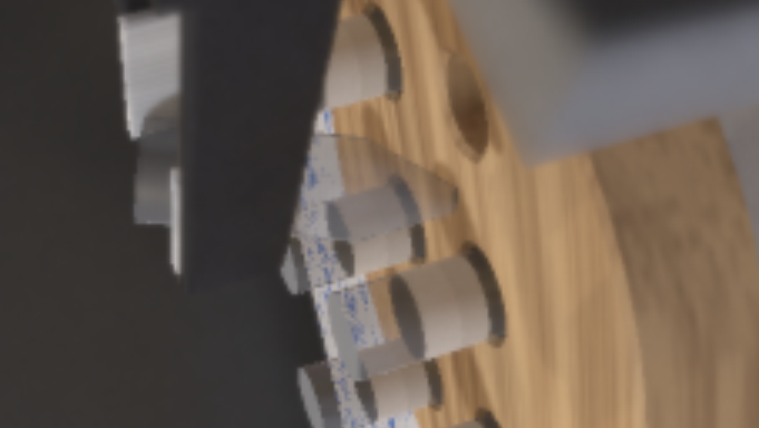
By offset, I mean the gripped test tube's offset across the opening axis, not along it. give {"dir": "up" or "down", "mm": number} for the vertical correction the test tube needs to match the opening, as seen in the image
{"dir": "up", "mm": 12.2}
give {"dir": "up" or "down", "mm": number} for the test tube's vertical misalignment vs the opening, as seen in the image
{"dir": "down", "mm": 12.2}
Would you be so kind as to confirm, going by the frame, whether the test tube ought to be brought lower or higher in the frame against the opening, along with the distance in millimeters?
Higher, 12.2 mm
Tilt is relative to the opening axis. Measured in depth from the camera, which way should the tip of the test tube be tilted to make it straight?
Away from the camera
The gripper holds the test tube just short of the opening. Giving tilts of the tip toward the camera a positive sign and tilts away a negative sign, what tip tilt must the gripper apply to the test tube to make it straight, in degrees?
-8°
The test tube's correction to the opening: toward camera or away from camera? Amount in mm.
Away from camera, 10.5 mm.
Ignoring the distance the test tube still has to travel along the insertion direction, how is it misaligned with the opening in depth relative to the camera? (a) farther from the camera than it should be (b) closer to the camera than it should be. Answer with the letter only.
b
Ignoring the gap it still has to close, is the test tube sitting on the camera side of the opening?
Yes
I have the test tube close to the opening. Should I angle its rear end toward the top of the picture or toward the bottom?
Bottom
